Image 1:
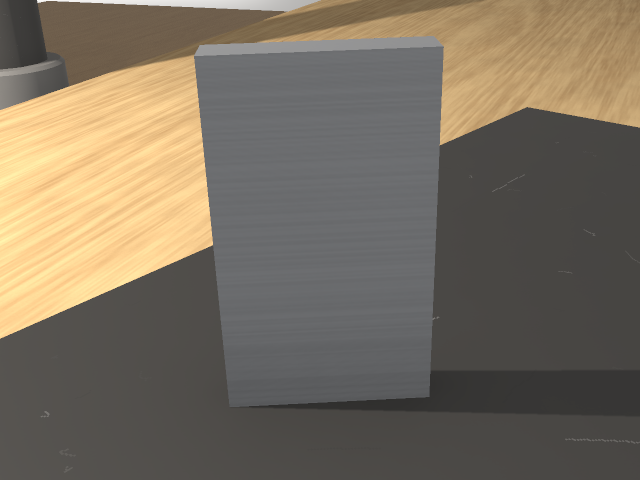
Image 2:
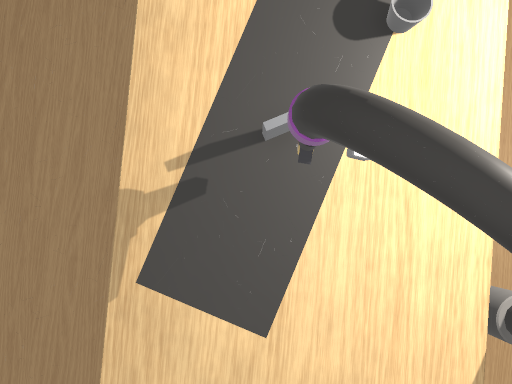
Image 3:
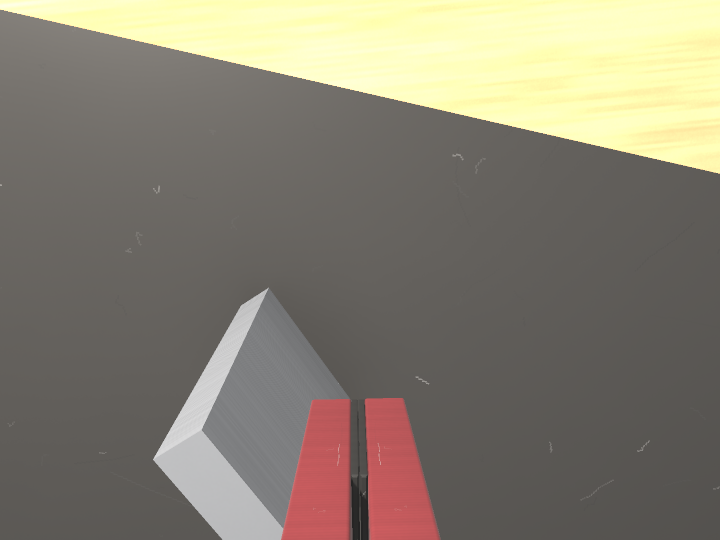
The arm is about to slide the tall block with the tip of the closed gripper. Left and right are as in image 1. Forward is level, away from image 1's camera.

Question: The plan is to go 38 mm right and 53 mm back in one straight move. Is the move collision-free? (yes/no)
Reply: yes
